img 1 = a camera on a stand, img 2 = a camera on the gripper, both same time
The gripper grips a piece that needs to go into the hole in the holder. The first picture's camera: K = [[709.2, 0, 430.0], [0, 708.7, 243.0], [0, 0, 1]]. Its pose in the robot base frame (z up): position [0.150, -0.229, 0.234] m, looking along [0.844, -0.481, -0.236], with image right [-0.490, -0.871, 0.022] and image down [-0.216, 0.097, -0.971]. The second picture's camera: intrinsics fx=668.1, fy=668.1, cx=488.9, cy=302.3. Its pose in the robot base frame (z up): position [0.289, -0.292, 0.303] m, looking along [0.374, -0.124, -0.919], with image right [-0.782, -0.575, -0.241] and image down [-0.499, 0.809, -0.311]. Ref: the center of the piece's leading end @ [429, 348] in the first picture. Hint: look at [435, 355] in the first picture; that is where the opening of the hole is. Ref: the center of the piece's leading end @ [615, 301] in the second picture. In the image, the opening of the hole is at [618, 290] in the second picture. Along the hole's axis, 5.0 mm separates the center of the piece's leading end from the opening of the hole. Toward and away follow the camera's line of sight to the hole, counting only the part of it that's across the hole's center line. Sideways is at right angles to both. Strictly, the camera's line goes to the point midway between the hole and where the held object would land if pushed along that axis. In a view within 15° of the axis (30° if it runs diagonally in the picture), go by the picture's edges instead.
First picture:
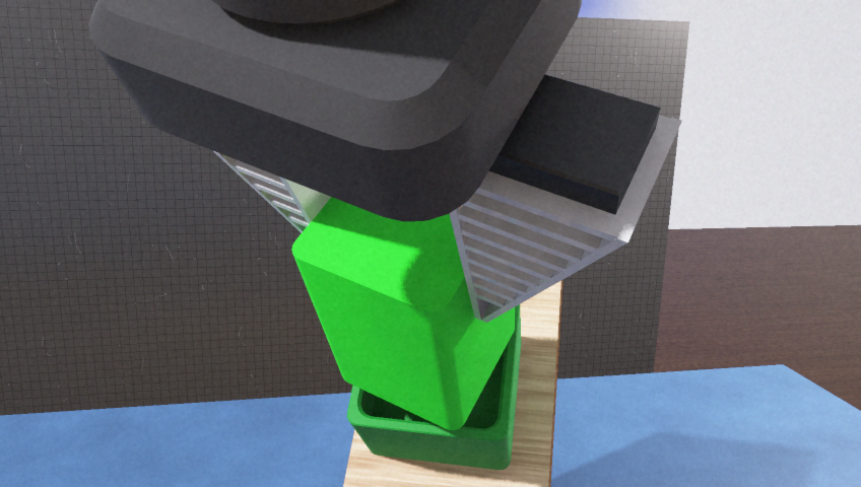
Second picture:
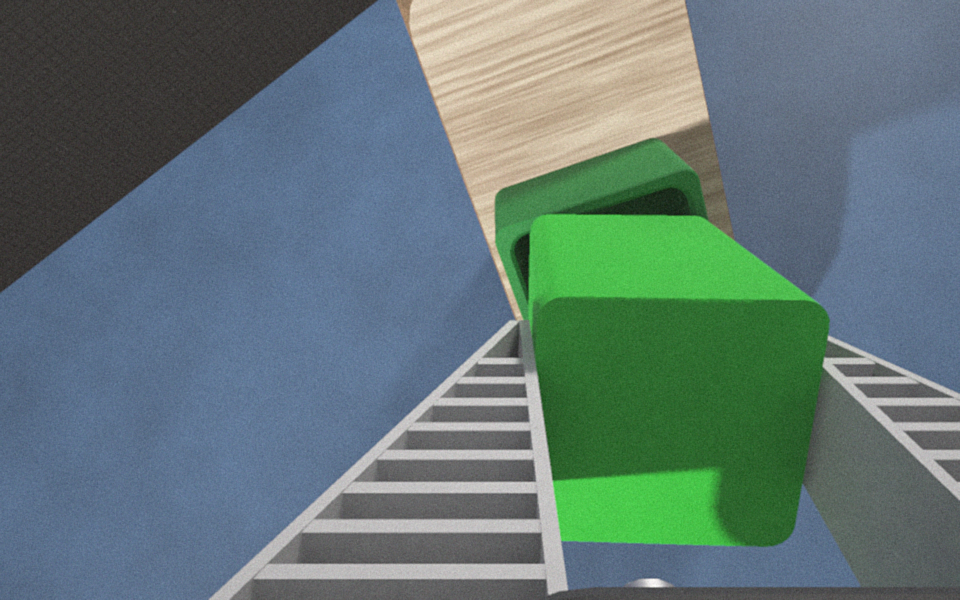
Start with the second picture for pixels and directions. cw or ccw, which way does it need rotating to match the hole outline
ccw
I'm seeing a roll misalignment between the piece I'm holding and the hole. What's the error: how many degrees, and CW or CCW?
19° CW
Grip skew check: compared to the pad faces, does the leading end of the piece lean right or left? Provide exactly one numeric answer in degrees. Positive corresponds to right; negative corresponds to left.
2
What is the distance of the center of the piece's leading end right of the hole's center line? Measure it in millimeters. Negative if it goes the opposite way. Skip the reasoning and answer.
-1
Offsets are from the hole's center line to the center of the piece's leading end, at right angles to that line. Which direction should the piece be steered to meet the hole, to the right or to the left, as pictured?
It should be steered to the right.
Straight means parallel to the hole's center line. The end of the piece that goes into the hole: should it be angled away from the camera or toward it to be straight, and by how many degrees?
Toward the camera, 7°
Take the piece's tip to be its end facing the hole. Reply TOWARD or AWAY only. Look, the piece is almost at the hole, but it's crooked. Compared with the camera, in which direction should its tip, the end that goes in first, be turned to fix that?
TOWARD
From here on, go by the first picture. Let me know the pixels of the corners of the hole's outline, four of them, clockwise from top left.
[382, 290], [509, 300], [496, 429], [357, 413]
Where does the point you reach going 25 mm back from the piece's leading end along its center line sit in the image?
[420, 303]
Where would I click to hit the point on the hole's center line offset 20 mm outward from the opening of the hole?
[428, 328]
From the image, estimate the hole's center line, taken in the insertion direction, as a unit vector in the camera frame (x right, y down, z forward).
[0.12, 0.52, 0.85]
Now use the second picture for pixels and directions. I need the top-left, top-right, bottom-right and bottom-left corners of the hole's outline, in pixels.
[509, 241], [684, 183], [720, 337], [560, 384]
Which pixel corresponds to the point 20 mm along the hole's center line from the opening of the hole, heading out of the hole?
[634, 329]
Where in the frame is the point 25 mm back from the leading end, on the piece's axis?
[632, 340]
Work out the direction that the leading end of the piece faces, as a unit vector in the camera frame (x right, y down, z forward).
[0.04, -0.31, 0.95]
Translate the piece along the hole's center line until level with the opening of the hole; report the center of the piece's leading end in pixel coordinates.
[612, 292]
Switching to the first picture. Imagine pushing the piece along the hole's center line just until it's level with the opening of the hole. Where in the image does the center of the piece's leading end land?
[431, 355]
